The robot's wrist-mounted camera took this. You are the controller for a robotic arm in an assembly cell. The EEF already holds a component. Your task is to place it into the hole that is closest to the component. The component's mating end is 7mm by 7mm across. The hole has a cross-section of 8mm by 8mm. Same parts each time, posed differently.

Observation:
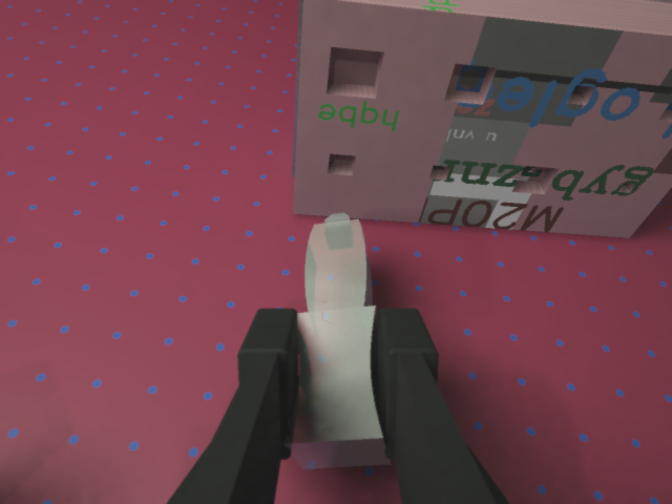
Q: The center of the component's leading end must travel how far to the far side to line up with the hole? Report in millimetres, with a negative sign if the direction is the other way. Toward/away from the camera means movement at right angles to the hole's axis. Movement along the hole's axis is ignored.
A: -4.0
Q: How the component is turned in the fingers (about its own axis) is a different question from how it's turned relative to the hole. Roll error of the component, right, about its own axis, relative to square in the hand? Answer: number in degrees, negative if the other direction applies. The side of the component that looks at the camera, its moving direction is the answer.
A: -10
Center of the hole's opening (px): (341,164)

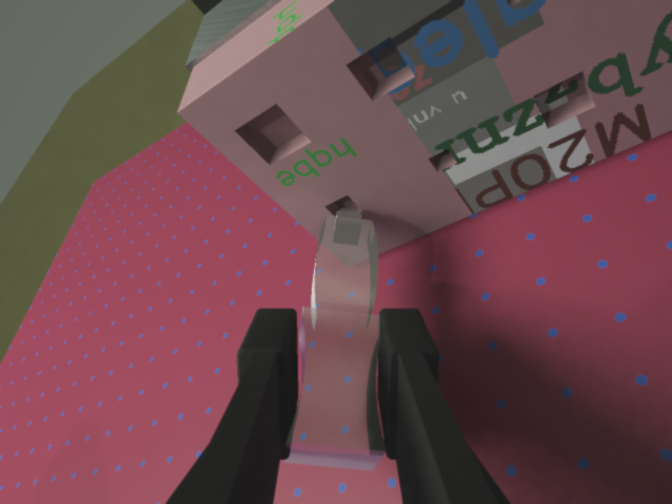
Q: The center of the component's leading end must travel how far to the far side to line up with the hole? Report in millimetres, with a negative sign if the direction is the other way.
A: -0.5
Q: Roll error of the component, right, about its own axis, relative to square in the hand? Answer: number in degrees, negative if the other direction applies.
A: 7
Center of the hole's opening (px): (343,209)

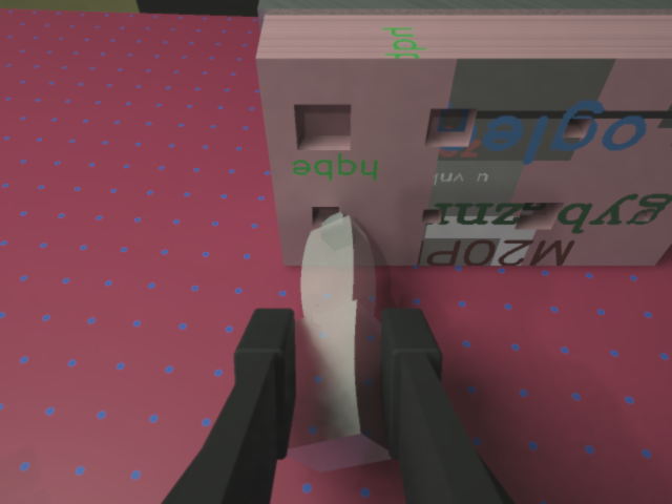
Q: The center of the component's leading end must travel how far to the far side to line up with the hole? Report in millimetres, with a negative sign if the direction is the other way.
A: 0.3
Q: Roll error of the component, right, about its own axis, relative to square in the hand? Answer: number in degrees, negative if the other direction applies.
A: -32
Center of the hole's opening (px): (325,216)

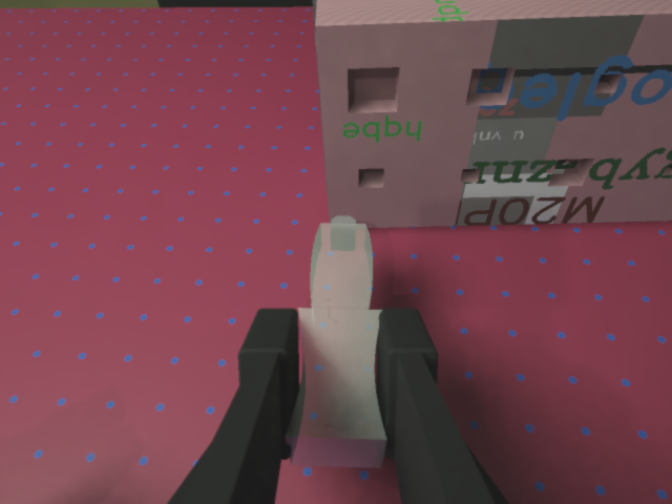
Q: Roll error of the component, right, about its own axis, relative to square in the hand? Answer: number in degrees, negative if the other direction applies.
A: 0
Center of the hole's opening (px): (371,178)

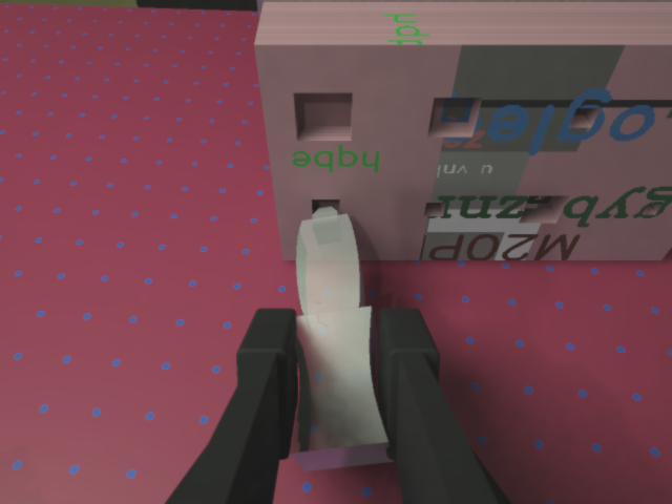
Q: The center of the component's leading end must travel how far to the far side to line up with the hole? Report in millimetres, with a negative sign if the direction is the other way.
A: -0.2
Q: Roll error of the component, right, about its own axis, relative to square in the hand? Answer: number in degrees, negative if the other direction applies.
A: -9
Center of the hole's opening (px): (326,209)

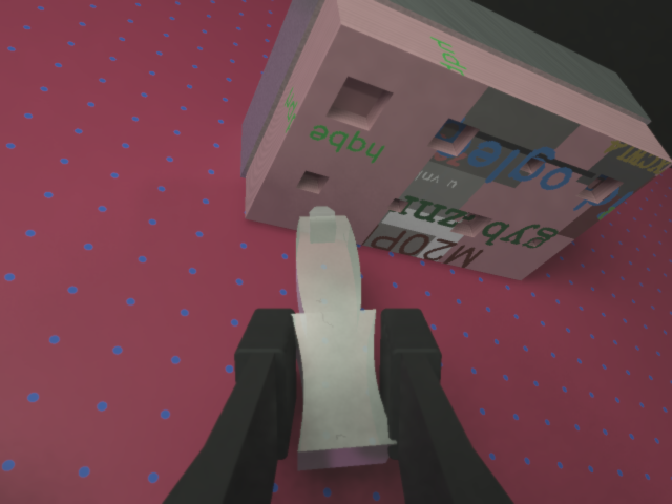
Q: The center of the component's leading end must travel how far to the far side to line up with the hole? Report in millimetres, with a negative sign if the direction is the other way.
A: 3.9
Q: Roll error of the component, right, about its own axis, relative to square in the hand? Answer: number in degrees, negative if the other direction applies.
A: 4
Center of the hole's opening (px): (312,182)

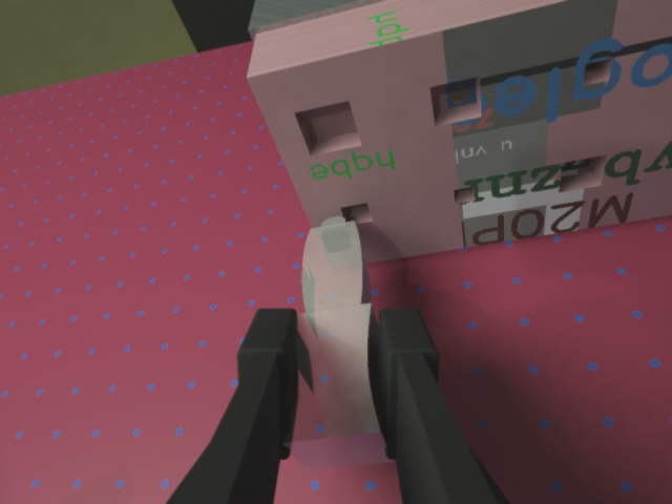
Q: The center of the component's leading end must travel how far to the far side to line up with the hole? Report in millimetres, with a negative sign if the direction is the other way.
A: -1.2
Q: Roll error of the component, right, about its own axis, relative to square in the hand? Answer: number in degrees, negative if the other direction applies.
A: -14
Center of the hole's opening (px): (356,214)
